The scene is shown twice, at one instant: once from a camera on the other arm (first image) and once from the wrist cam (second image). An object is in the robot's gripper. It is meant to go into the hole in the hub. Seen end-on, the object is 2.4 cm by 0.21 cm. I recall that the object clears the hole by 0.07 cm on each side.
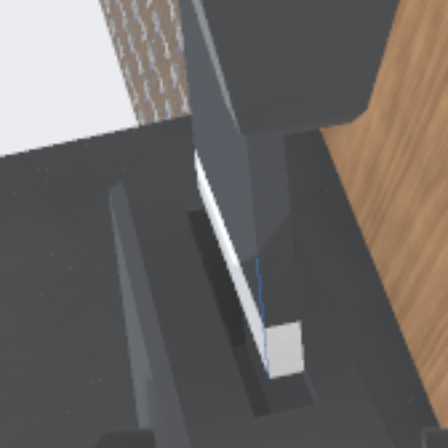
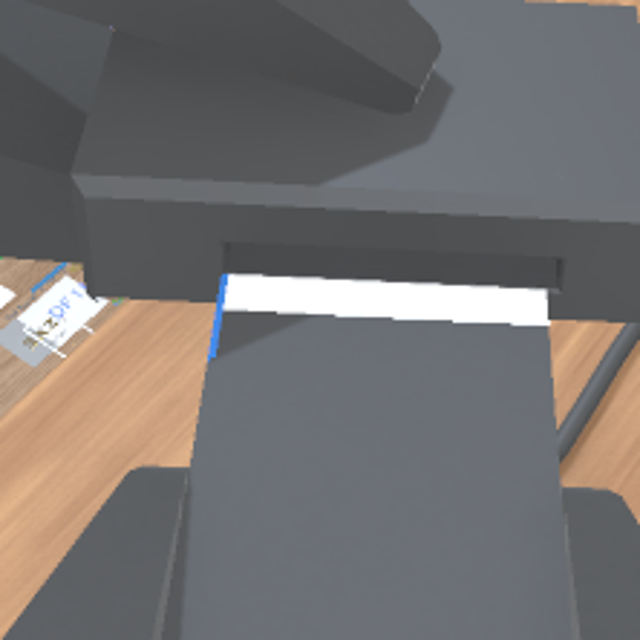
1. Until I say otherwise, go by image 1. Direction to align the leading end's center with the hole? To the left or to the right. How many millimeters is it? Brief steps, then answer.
Leading end at [245, 270], hole at [243, 292]
Gap along the axis ≈ 2.0 mm
Pushed straight in, it lands at [247, 297]
Its miss has a component of 4.2 px to the right
Scale that way ≈ 14.9 px/mm
Offset = 4.2 / 14.9 = 0.3 mm
So: 0.3 mm left
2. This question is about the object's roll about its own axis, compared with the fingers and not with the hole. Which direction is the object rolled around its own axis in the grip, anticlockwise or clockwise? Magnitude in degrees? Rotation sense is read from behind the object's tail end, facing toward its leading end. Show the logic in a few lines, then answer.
Across its leading end, its midline runs from [229, 274] to [260, 267]
Square in the fingers, that would run from [229, 274] to [260, 267]
So it's rolled about 0°
So: 0°
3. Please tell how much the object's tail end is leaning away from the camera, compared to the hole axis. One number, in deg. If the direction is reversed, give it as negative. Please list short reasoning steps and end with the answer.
Leading end at [245, 270]
10 mm back along its center line: [231, 135]
If it were straight, that would be at [232, 134]
The difference has a component of 0.1 px nearer to the camera
At about 6.88 px/mm, that's 0.1 / 6.88 = 0.0 mm
Its tail end leans asin(0.0 / 10) = 0° that way
So: 0
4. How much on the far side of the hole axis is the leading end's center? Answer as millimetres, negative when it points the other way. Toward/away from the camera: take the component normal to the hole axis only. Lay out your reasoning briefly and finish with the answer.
Image 1: leading end at [245, 270], hole at [243, 292]
Image 2: leading end at [383, 289], hole at [392, 267]
Let g be the gap along the axis, d the offset away from image 1's camera, and s the offset to the right in image 1
s ≈ 0.3 mm
In image 1 it looks 1.4 mm out along the axis: 0.84 g + 0.54 d = 1.4
In image 2 it looks -0.6 mm across the axis (right is positive): 0.99 d - 0.16 s = -0.6
Solving: g = 2.0 mm, d = -0.6 mm
So: -0.6
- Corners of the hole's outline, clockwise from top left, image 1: [187, 208], [231, 200], [314, 401], [258, 413]
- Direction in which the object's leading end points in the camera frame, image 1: [0.08, 0.95, 0.29]
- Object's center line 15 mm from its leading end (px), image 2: [375, 464]
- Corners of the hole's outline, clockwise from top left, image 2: [224, 243], [562, 260], [558, 291], [226, 275]
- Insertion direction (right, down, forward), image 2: [0.04, -0.58, 0.82]
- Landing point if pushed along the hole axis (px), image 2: [384, 269]
